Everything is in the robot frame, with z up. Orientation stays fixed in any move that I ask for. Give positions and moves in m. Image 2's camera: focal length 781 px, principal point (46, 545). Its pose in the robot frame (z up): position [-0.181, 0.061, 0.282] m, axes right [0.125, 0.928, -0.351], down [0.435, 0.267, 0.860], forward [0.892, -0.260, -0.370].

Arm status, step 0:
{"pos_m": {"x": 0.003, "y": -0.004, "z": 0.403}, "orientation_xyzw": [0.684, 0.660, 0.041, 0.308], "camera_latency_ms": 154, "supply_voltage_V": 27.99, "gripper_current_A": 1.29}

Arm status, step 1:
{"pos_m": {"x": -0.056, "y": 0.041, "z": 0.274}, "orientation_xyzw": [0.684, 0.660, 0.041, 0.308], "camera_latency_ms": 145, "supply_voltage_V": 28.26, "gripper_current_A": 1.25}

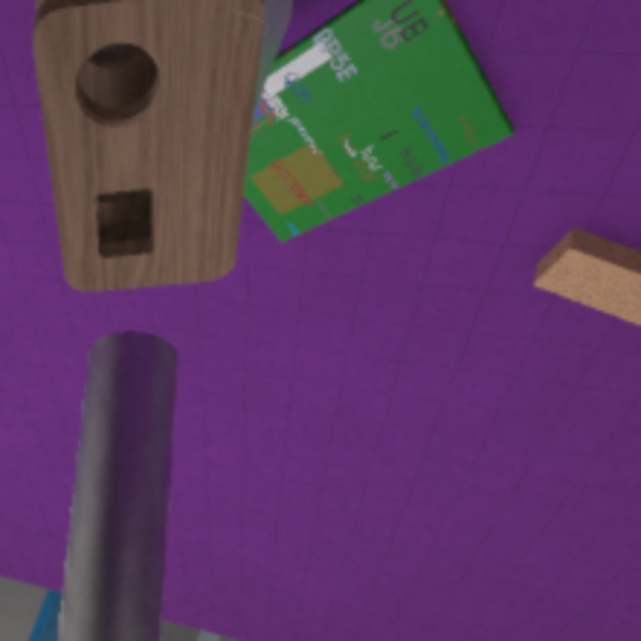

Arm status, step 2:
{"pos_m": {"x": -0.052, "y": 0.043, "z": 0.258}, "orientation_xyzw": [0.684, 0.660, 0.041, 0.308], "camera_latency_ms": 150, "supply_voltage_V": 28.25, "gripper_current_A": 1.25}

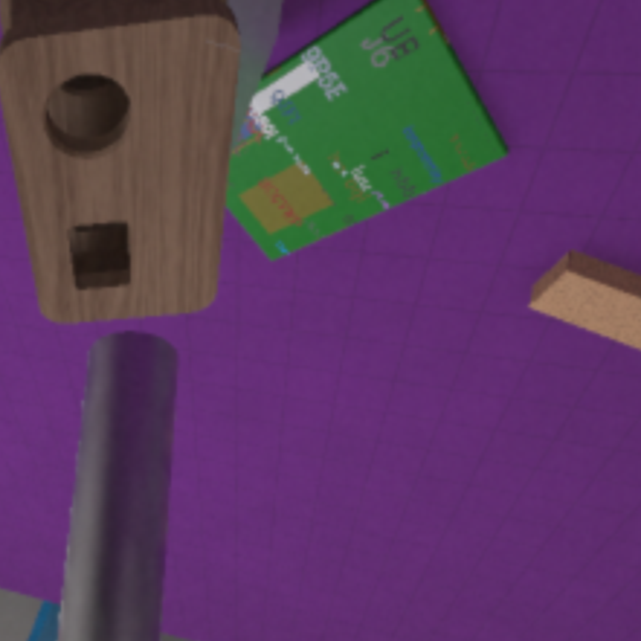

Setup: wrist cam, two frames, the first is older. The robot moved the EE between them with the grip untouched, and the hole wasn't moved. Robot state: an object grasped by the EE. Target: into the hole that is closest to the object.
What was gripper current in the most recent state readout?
1.25 A
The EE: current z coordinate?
0.258 m
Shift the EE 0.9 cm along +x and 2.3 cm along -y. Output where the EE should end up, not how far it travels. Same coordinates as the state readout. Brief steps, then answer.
Now at {"x": -0.052, "y": 0.043, "z": 0.258}
Move by {"x": 0.009, "y": -0.023, "z": 0.000}
x: -0.052 + 0.009 = -0.043
y: 0.043 - 0.023 = 0.020
z: 0.258 + 0.000 = 0.258
Final answer: {"x": -0.043, "y": 0.020, "z": 0.258}
